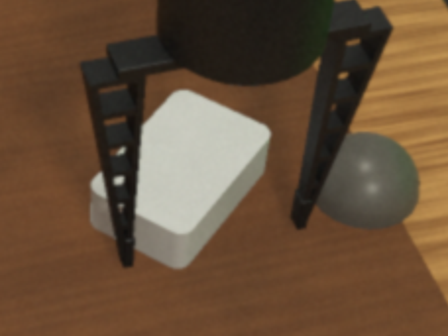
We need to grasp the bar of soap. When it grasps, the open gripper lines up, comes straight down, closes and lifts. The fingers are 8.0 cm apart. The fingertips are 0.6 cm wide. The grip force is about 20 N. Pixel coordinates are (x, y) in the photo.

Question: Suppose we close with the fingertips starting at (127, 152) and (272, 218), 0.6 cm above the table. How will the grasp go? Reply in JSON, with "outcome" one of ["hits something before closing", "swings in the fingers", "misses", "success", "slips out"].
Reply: {"outcome": "success"}
